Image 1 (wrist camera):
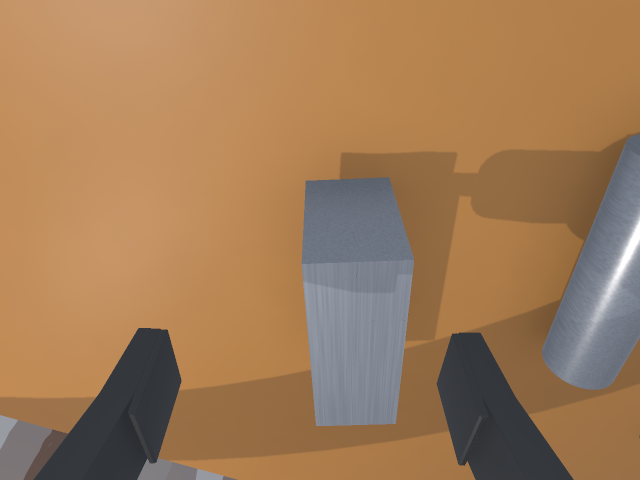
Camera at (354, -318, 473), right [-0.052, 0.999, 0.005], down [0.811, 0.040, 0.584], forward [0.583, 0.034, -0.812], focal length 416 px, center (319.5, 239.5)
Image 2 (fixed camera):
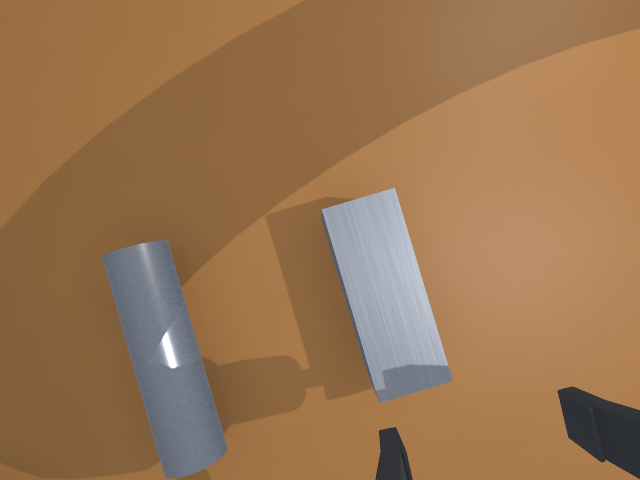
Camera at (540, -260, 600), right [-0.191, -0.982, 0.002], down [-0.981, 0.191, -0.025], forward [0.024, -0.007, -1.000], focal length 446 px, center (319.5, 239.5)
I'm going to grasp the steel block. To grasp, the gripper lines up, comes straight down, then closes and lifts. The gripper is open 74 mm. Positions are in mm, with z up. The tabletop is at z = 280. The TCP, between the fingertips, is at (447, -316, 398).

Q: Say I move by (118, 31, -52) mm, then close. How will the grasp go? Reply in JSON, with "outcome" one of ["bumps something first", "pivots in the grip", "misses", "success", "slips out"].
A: {"outcome": "slips out"}
